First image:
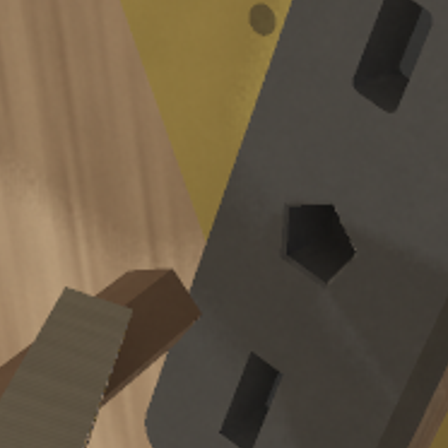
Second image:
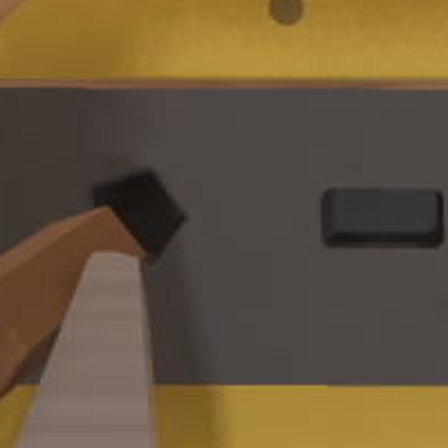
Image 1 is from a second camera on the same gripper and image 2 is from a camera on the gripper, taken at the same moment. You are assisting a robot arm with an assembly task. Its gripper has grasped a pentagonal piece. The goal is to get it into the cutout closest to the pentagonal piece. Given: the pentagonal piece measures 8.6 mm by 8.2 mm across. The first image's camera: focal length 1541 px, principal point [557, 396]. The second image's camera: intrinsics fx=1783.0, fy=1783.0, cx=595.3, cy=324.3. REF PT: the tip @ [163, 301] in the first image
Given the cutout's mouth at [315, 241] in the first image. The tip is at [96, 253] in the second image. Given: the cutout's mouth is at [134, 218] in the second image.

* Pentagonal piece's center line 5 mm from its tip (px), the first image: [135, 324]
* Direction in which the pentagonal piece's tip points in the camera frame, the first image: [0.33, -0.48, 0.81]
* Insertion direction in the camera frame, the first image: [0.44, -0.35, 0.82]
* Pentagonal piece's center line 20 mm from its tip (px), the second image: [15, 313]
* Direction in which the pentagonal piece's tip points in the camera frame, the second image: [0.04, -0.27, 0.96]
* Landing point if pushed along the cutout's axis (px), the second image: [172, 232]
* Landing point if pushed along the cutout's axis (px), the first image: [336, 221]
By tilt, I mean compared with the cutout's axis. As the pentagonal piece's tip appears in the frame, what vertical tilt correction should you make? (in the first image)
Tip tilted down
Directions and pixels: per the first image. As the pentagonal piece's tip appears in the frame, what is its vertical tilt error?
Tip tilted up
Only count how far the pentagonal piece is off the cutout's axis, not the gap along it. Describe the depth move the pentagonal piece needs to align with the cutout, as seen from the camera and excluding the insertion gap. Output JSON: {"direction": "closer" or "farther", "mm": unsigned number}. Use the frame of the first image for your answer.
{"direction": "farther", "mm": 4.1}
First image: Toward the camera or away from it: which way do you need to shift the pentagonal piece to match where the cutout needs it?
Away
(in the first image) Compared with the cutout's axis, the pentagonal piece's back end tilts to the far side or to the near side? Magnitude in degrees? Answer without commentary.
Near side, 2.7°
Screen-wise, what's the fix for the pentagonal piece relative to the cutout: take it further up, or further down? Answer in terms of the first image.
Take it further down on the screen.
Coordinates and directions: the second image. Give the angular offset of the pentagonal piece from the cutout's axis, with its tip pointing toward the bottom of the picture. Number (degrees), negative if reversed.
-9.3
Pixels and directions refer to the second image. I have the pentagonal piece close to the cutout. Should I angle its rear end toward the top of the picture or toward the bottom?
Top
